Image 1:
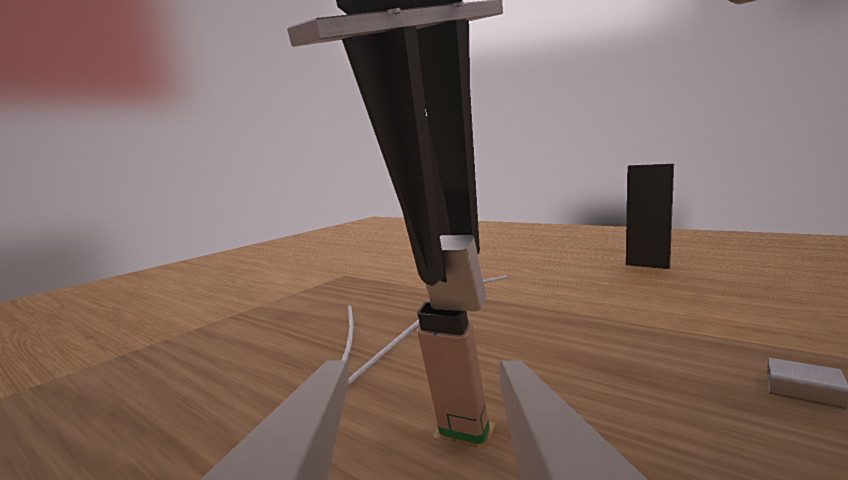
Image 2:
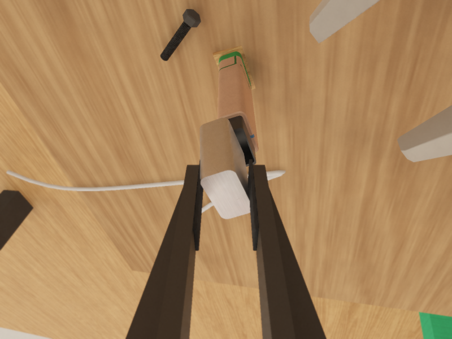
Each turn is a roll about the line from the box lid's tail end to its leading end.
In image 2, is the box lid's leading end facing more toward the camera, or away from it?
Away
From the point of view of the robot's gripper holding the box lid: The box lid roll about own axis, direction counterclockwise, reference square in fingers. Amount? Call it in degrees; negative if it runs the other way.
20.4
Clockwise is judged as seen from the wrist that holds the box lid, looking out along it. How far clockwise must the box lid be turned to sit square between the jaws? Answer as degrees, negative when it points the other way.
20.4
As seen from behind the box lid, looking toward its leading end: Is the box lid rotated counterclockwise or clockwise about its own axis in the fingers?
Counterclockwise
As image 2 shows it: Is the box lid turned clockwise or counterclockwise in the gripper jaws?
Counterclockwise
